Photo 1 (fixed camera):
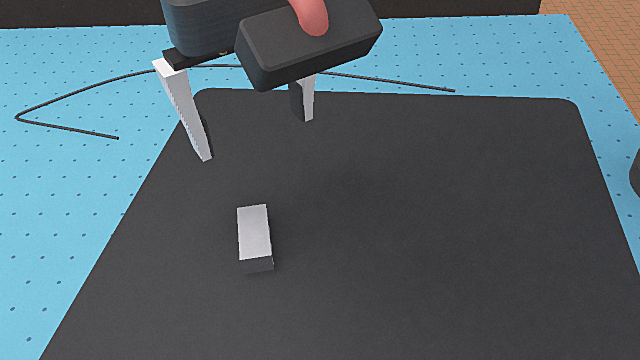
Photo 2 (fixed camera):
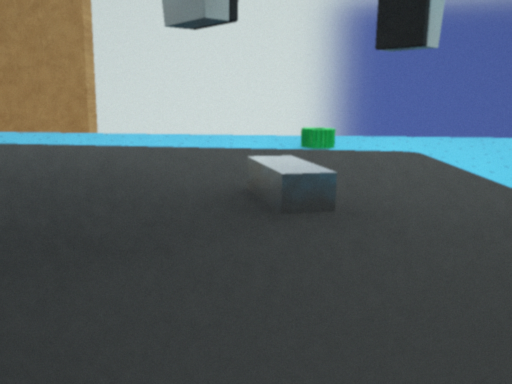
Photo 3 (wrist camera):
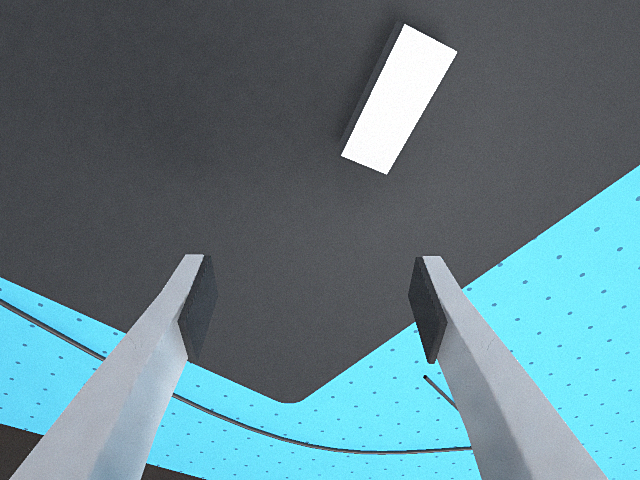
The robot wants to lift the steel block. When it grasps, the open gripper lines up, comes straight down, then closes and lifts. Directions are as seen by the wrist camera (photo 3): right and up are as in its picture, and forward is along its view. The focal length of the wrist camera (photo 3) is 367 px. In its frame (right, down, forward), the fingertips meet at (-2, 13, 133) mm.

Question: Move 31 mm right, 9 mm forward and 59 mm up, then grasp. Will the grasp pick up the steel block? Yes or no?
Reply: No
